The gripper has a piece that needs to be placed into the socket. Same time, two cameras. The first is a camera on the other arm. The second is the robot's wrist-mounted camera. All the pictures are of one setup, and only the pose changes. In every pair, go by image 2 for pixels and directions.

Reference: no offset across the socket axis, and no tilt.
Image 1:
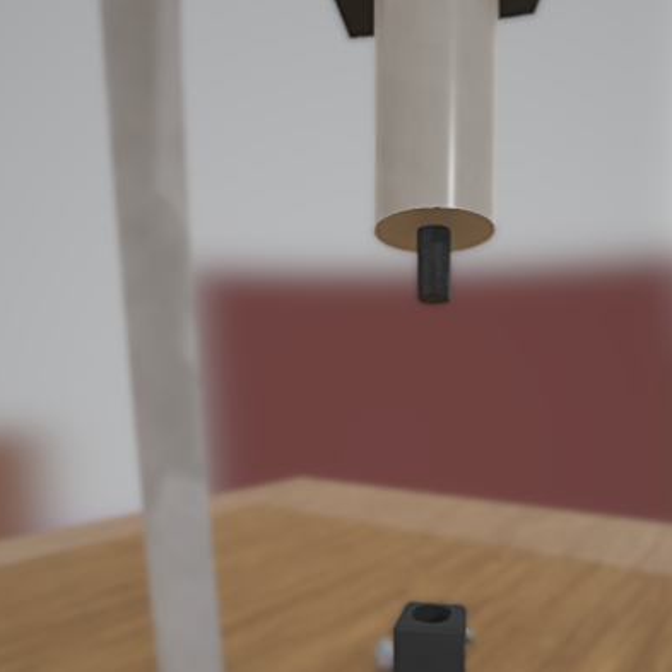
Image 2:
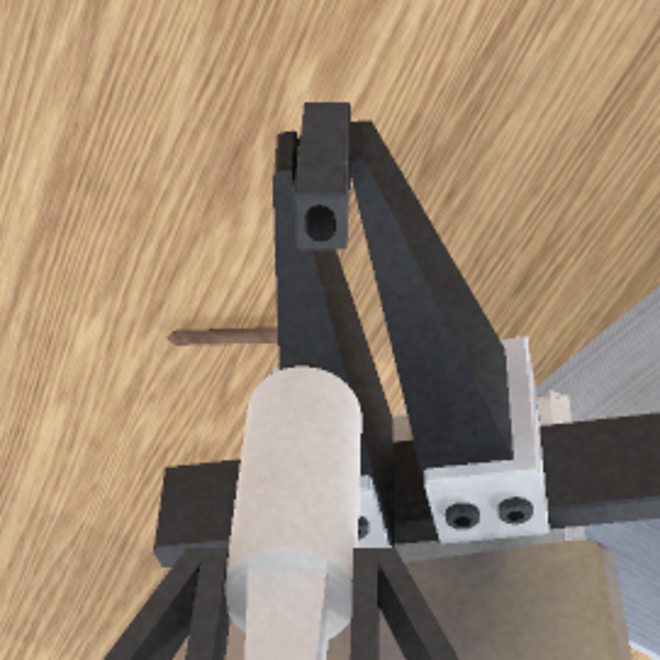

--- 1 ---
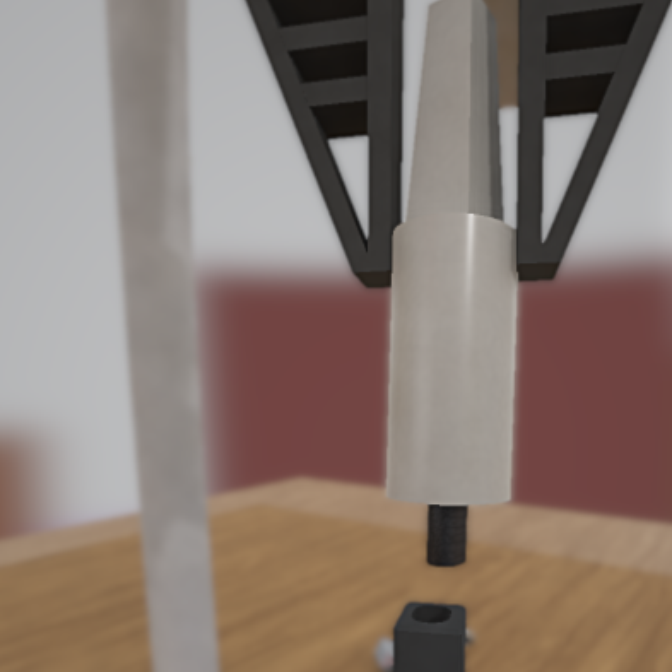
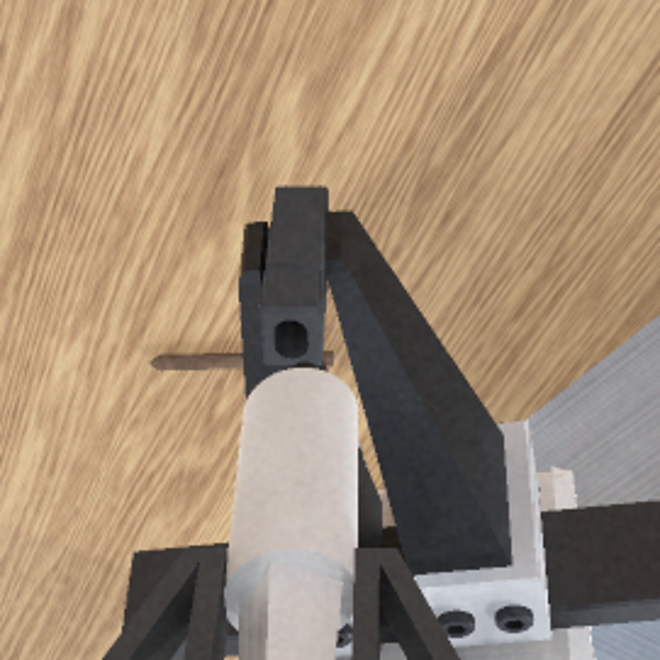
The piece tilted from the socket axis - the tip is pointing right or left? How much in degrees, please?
Left, 1°
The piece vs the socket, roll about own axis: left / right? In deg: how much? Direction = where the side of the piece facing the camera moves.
Right, 24°
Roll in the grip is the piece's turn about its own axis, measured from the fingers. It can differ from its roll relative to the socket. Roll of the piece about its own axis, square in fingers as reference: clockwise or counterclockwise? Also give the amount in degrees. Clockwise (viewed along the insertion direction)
Clockwise, 24°
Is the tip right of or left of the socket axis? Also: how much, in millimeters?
Right, 1.5 mm
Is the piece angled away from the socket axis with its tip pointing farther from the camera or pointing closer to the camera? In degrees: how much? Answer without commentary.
Farther, 1°
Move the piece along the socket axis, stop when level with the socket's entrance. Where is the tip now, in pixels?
(305, 346)
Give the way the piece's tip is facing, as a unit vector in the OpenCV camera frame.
[-0.02, -0.64, 0.76]

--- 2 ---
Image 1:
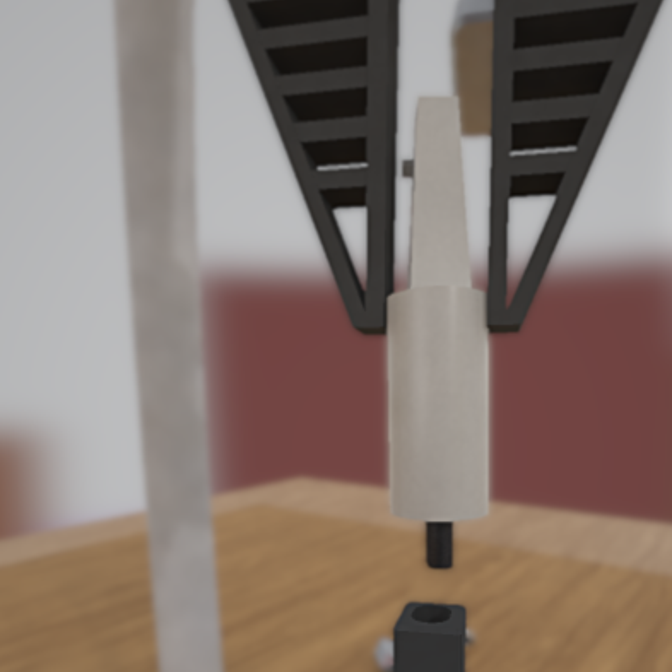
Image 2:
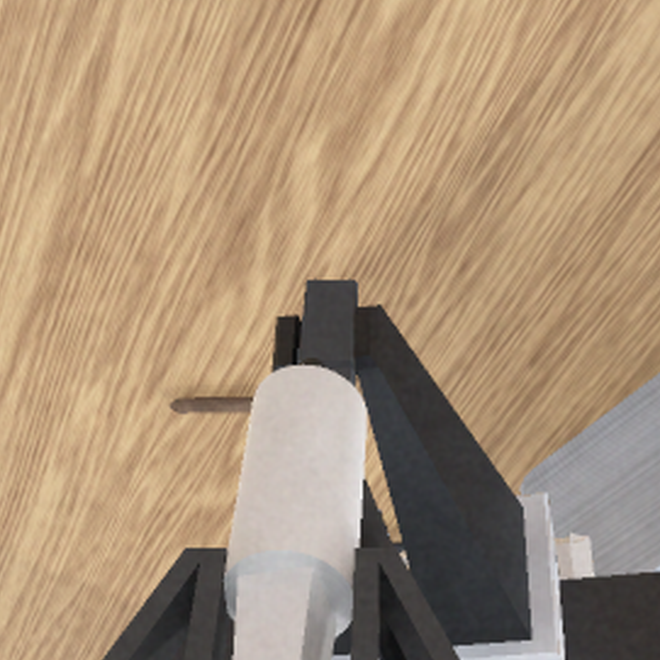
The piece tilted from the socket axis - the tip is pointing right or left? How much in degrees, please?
Right, 1°
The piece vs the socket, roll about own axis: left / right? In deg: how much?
Left, 13°
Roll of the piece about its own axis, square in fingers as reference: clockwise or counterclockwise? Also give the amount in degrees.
Counterclockwise, 13°
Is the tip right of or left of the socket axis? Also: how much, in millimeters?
Left, 1.3 mm
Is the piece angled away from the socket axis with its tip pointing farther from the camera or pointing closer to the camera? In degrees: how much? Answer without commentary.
Closer, 1°
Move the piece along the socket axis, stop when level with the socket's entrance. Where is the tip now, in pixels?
(315, 361)
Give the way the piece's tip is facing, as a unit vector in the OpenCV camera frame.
[0.03, -0.66, 0.75]

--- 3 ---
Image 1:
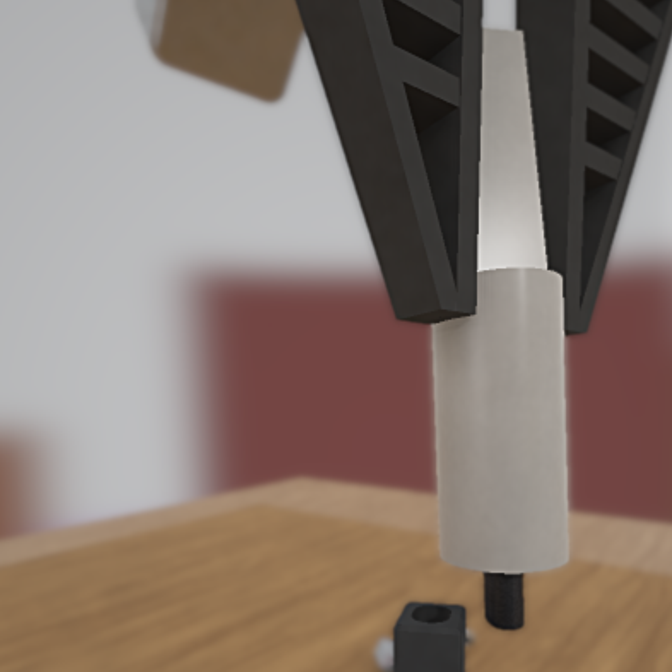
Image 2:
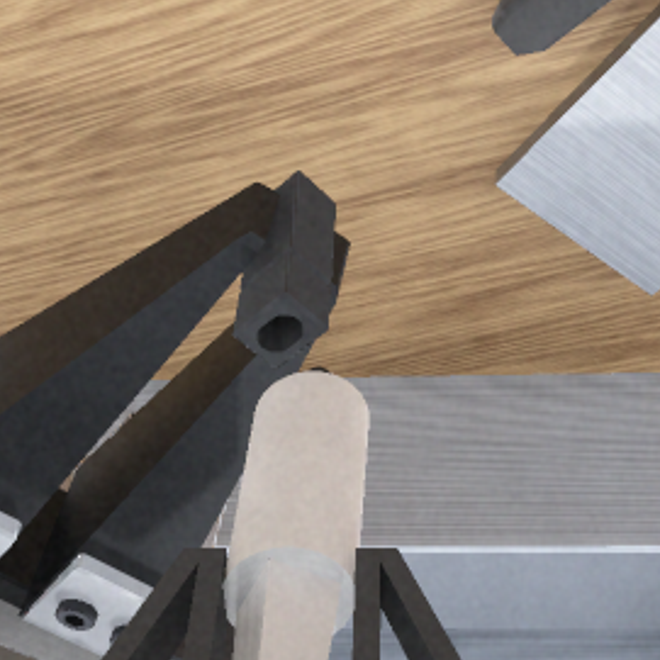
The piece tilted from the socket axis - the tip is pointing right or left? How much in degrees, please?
Right, 2°
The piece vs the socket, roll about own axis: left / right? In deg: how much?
Left, 22°
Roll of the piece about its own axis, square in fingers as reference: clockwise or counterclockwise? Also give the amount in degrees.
Clockwise, 26°
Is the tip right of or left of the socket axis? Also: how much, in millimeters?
Right, 3.9 mm
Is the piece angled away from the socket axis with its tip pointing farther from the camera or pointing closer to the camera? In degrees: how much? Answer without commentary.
Farther, 1°
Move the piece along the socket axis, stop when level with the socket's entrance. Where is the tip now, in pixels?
(316, 381)
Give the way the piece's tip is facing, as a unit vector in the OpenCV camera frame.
[0.03, -0.62, 0.78]
